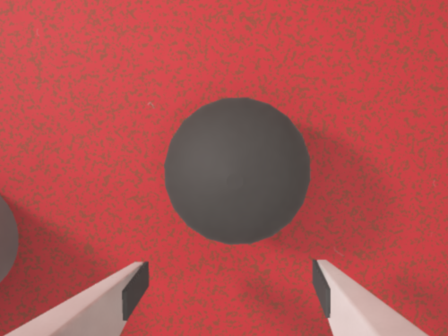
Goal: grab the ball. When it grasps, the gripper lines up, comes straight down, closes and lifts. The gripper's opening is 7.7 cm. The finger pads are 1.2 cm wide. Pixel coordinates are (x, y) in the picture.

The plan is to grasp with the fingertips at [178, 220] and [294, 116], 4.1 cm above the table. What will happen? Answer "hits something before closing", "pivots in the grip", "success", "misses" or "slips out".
success
